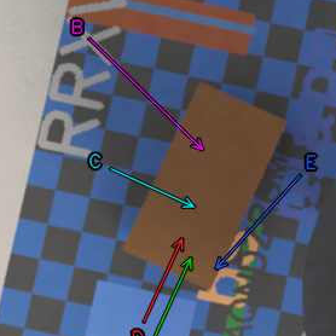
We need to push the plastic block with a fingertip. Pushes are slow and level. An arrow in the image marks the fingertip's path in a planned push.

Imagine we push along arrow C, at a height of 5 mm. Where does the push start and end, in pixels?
From (110, 168) to (193, 206)

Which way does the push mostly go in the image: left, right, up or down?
right

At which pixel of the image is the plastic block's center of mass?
(208, 184)

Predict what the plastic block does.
It slides, and turns counterclockwise by about 20° (seen from above).
